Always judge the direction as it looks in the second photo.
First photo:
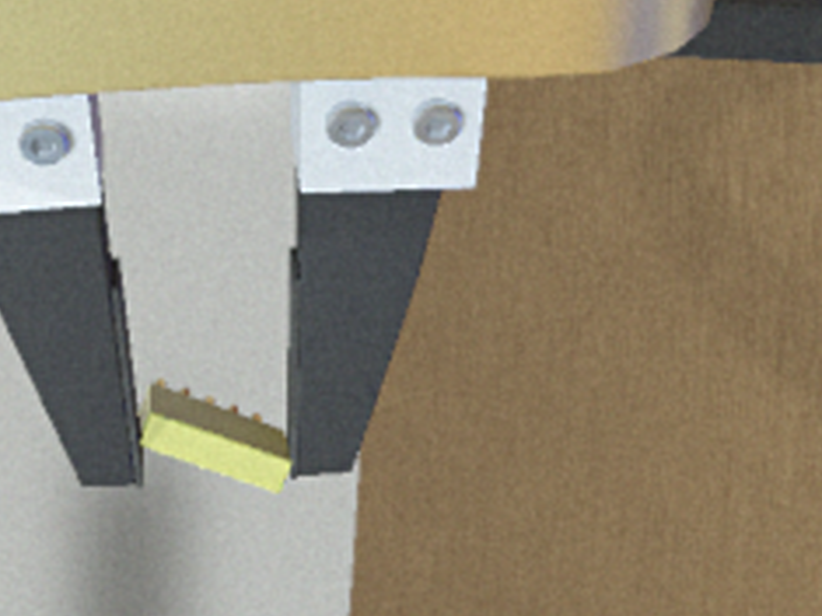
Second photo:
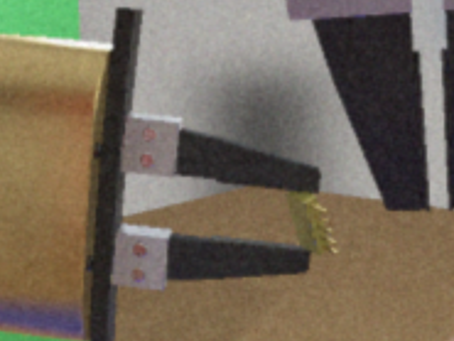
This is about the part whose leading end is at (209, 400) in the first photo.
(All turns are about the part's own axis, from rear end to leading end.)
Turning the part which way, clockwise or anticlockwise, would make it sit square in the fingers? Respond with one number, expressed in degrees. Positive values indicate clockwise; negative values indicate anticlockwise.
24

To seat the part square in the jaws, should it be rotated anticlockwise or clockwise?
clockwise
